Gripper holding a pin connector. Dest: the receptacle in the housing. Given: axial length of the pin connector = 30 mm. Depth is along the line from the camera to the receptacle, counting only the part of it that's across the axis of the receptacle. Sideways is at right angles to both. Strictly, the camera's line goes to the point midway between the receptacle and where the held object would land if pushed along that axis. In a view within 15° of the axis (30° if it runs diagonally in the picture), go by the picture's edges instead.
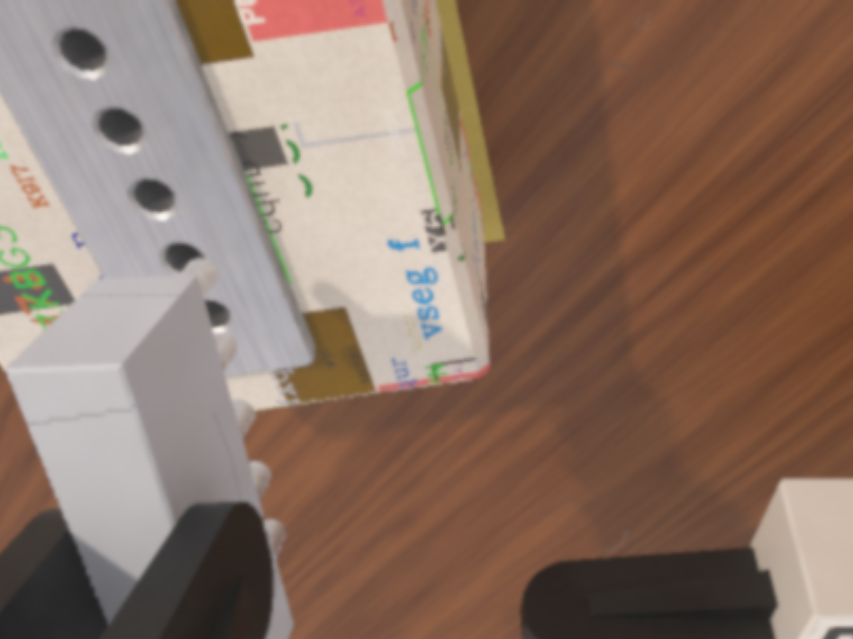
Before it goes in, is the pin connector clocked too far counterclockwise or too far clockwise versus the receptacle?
clockwise
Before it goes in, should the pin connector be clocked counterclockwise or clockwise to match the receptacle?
counterclockwise
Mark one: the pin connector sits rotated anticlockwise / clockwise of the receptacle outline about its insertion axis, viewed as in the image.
clockwise
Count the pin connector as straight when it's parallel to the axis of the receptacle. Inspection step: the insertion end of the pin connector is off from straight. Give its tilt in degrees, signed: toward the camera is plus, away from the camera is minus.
-11.3°
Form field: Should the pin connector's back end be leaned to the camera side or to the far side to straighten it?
The back end should be leaned 11.3° to the far side.
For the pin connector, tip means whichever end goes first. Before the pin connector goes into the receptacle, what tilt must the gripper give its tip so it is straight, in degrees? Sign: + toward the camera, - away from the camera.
+11.3°
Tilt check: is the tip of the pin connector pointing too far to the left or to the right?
right
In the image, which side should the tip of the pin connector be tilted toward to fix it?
Left
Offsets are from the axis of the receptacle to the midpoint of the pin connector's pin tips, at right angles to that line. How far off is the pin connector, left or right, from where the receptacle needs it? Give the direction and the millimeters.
13.2 mm right
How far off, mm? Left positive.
-13.2 mm
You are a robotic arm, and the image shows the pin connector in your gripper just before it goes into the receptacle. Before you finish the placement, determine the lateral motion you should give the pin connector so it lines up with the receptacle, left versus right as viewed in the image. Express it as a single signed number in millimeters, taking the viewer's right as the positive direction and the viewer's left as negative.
-13.2 mm
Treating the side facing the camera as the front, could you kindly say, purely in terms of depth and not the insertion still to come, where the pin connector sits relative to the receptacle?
Behind it
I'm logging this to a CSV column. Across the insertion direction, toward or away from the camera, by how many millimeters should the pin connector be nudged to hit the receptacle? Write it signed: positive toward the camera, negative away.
13.3
